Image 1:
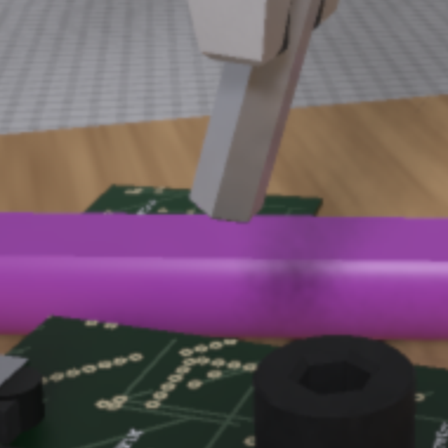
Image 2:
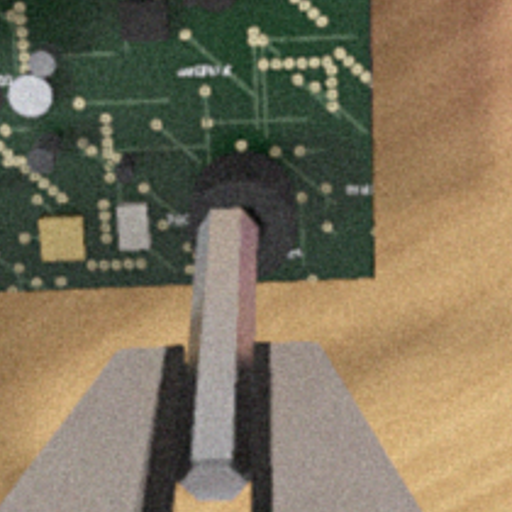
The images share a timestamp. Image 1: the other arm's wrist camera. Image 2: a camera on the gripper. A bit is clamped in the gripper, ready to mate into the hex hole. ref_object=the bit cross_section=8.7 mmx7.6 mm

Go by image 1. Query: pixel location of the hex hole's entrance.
(334, 371)

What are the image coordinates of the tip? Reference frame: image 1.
(224, 206)

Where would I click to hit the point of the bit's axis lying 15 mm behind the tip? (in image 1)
(255, 93)

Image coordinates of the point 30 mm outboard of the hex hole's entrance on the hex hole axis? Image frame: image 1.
(332, 135)

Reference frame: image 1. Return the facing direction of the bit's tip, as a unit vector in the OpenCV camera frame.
[-0.28, 0.89, 0.36]

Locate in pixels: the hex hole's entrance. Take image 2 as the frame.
(241, 231)

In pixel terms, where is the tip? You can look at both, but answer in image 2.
(227, 225)

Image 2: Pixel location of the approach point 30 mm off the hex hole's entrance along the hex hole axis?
(236, 345)

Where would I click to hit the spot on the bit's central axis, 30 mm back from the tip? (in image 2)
(217, 423)

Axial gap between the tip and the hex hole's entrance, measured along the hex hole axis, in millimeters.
20.3 mm

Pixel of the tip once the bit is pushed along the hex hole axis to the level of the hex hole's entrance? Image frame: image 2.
(232, 163)

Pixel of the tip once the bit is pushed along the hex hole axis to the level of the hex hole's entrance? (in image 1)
(230, 361)

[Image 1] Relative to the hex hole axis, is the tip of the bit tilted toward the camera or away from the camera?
away

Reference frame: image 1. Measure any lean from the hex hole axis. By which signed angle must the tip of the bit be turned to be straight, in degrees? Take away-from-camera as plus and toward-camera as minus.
-7°

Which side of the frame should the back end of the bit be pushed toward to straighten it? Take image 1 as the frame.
Left

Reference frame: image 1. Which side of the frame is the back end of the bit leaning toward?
Right

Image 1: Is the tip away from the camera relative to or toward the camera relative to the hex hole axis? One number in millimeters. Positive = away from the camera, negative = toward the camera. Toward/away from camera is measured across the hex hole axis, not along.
+3.6

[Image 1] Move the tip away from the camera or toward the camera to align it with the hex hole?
toward

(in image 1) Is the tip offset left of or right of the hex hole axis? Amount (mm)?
left, 12.5 mm

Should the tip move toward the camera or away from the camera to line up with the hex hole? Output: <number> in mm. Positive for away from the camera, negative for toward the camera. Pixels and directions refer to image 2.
+12.8

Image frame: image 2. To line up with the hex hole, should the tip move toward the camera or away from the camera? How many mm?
away, 12.8 mm
